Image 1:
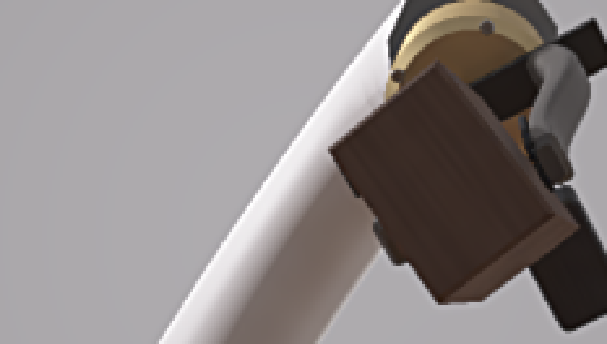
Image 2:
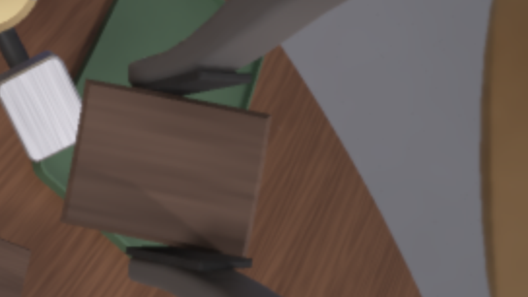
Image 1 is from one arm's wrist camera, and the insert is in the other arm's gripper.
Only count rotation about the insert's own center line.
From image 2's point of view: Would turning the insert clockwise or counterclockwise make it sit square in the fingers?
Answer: counterclockwise
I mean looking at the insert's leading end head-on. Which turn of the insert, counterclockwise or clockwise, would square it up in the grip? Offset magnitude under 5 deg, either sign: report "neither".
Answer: clockwise
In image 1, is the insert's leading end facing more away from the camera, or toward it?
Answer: toward
